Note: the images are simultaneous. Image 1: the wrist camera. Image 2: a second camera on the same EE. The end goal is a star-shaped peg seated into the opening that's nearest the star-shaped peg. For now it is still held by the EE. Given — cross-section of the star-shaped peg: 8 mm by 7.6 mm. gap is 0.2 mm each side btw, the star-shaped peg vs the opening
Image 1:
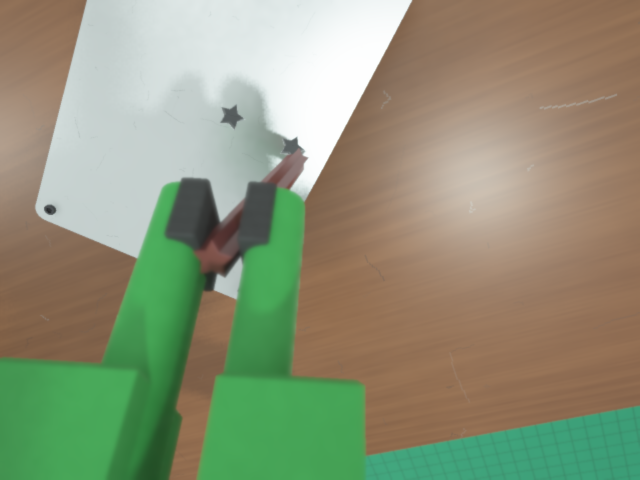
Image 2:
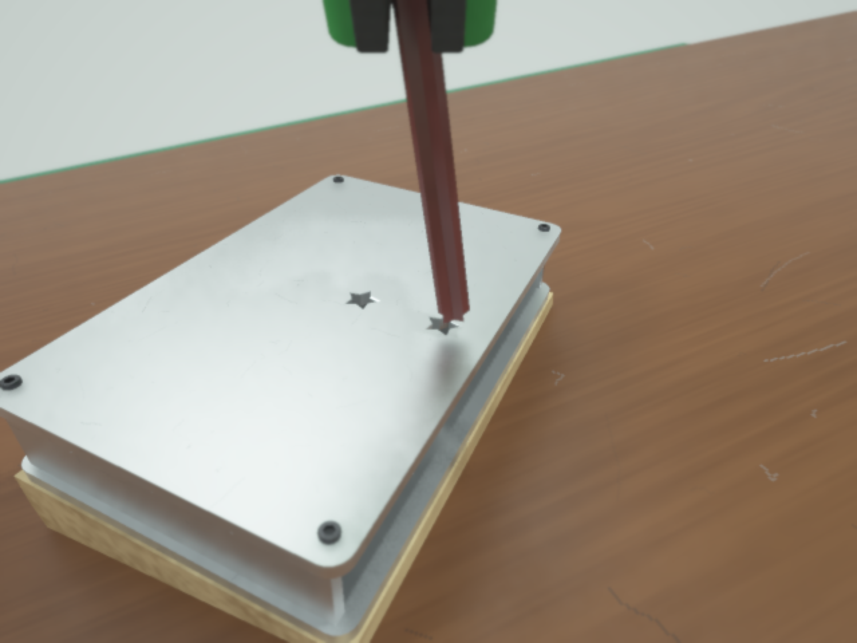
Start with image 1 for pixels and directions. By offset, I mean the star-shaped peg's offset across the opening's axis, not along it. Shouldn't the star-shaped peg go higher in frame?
Yes
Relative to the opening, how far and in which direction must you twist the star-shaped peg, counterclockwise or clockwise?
Twist it 23° clockwise.
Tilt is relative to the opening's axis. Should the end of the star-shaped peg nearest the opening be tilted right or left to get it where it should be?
left
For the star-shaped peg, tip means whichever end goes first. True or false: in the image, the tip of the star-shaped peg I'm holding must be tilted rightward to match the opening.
False
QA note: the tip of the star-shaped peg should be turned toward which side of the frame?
Left
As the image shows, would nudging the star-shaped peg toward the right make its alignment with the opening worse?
Yes
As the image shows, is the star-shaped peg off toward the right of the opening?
Yes
